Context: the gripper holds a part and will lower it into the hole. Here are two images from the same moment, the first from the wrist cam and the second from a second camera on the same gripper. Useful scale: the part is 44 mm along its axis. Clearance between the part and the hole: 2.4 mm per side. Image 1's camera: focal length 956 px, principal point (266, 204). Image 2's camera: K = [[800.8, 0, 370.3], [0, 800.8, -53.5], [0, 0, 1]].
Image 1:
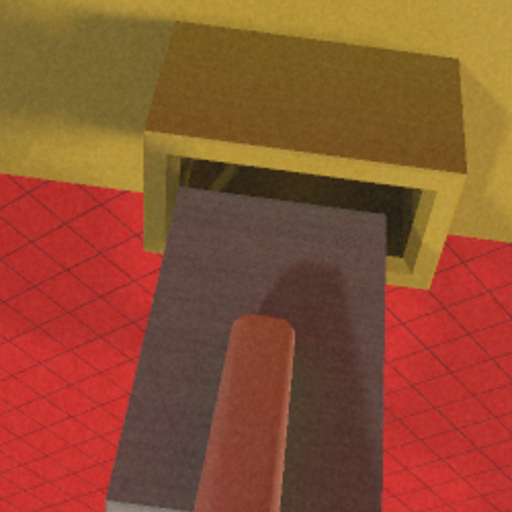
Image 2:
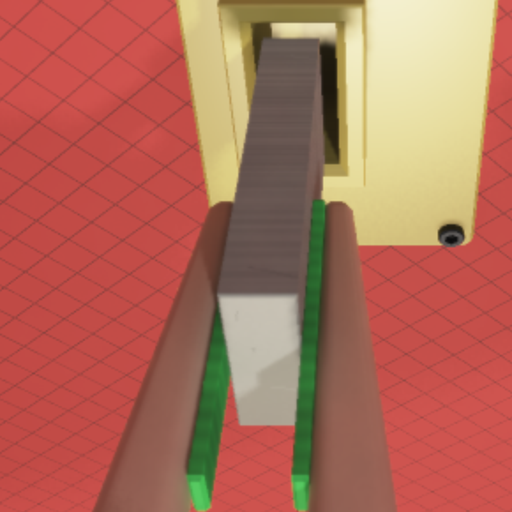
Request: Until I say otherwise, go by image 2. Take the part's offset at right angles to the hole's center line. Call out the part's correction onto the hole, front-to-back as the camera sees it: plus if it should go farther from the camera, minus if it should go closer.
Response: +1.9 mm
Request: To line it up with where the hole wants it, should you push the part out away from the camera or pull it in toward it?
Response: Push out
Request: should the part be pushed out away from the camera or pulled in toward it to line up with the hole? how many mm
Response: pushed out away from the camera, 1.9 mm
